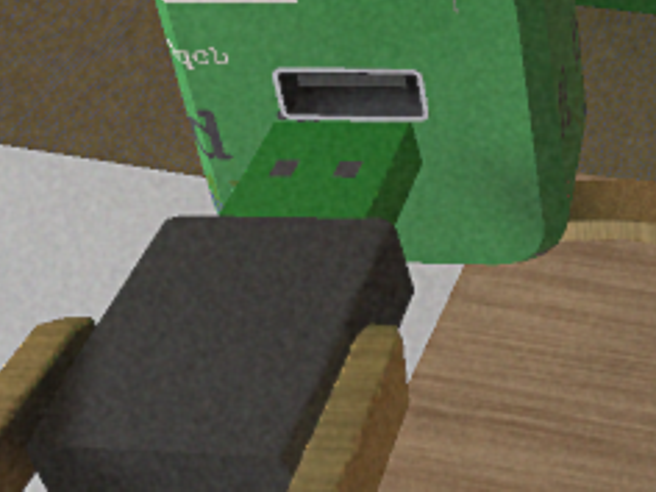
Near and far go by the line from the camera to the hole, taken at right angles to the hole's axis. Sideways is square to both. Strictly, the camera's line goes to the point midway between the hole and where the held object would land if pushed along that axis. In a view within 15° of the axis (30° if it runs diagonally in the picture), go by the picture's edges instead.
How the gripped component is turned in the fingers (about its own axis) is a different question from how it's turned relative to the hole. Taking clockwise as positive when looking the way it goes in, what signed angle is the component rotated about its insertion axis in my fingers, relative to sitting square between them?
-5°
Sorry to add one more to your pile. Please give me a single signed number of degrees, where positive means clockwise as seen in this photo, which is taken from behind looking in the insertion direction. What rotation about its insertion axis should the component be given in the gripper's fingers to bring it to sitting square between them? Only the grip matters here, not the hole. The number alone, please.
5
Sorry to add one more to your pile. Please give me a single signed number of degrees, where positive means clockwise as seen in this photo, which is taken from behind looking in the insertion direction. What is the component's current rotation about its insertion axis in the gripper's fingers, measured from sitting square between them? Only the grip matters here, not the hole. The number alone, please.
-5
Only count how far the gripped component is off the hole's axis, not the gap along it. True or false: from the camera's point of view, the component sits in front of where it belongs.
True
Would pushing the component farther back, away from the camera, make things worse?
No
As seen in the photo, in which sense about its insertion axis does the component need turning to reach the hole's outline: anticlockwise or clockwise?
clockwise
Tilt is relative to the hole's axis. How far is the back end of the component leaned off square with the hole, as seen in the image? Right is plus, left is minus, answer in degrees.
-5°
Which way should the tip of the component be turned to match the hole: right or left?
Left
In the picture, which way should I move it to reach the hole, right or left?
left
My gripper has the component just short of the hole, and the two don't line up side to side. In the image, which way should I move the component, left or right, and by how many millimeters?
Left, 1.3 mm
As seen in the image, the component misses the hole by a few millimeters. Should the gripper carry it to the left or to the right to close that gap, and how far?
To the left, 1.3 mm
